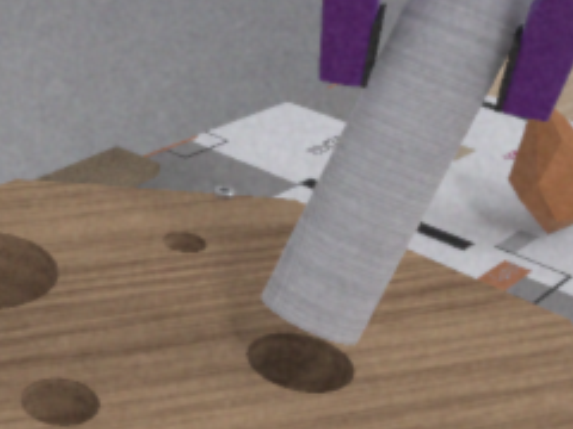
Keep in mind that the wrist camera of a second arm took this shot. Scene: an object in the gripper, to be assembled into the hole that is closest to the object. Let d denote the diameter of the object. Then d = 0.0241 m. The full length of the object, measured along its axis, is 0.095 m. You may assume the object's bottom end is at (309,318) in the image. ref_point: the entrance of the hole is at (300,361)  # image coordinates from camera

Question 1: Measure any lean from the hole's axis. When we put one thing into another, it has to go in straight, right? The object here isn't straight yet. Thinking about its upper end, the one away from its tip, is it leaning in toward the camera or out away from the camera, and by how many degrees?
Out away from the camera, 16 degrees.
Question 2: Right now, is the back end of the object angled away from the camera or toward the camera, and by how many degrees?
Away from the camera, 16 degrees
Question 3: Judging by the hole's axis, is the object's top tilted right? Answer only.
yes
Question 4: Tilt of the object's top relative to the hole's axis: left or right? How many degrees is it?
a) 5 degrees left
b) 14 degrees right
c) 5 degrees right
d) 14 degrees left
b
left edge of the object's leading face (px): (261,295)
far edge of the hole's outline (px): (305,334)
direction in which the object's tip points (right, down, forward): [-0.36, 0.89, 0.28]
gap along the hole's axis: 12 mm
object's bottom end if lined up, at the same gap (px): (309,318)
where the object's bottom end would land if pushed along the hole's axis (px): (299,361)
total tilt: 21 degrees
